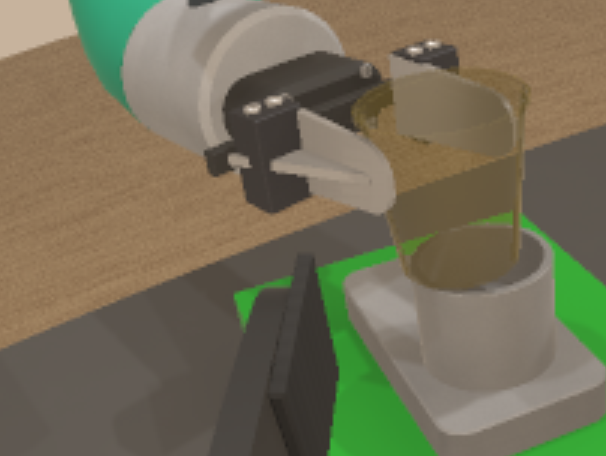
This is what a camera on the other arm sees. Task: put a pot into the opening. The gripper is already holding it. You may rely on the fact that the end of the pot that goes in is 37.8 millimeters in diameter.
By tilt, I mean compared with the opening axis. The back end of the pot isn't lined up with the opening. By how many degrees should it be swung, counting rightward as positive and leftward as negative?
+2°
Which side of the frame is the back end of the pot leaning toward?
Left
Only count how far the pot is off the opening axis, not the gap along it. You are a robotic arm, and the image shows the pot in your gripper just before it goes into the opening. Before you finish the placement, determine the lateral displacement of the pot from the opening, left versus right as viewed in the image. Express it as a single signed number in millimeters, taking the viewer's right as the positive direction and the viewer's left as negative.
-6.7 mm
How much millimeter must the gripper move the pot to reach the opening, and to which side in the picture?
6.7 mm to the right
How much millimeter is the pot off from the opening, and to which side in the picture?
6.7 mm to the left
